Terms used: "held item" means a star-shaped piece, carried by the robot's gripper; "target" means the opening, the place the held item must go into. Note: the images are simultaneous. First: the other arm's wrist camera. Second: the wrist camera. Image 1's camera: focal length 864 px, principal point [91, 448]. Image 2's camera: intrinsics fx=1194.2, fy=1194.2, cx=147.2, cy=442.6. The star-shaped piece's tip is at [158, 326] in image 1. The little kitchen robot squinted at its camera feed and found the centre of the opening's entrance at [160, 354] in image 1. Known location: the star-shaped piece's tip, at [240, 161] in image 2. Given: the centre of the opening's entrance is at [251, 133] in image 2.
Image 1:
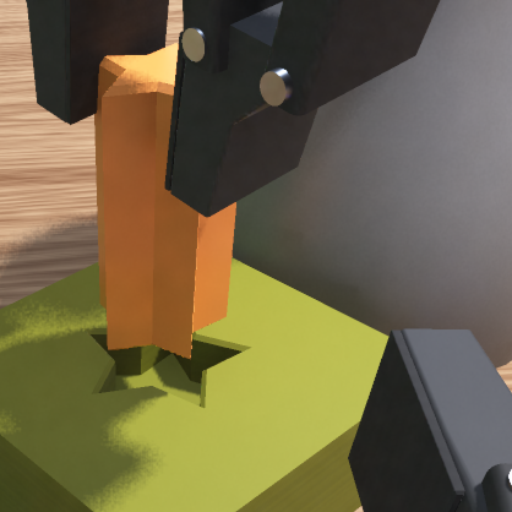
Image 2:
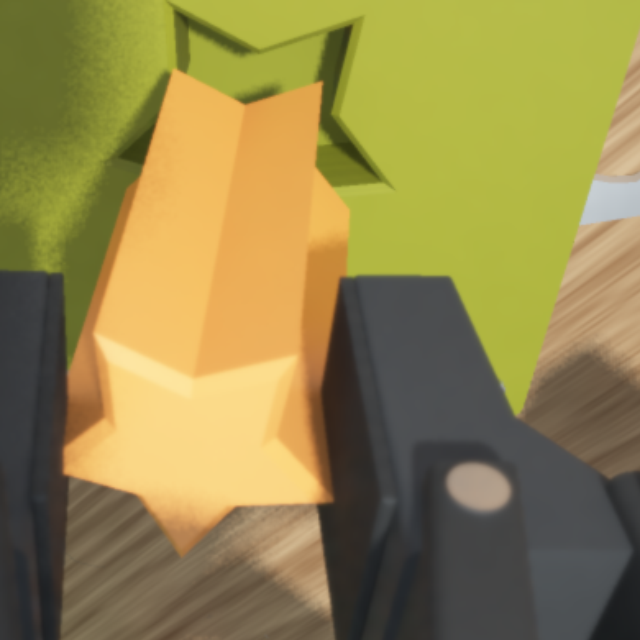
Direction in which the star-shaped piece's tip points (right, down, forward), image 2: [0.15, -0.66, 0.74]
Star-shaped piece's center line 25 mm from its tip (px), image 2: [220, 273]
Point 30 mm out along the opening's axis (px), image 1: [164, 233]
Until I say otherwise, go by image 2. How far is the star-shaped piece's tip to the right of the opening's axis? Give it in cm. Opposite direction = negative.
-0.08
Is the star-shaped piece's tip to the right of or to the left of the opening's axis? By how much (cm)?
0.08 cm left
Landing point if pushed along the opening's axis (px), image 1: [158, 353]
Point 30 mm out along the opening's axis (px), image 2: [229, 262]
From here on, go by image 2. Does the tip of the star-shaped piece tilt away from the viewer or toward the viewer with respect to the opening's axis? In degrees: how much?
0°
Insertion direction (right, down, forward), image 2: [0.15, -0.66, 0.74]
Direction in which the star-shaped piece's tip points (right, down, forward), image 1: [0.03, 0.73, 0.68]
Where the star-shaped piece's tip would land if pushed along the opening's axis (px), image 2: [245, 134]
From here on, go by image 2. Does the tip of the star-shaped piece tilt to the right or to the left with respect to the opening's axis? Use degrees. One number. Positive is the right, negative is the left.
0
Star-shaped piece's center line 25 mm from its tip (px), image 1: [161, 222]
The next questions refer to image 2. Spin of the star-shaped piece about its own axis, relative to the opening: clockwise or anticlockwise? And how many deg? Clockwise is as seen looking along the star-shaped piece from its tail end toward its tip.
0°
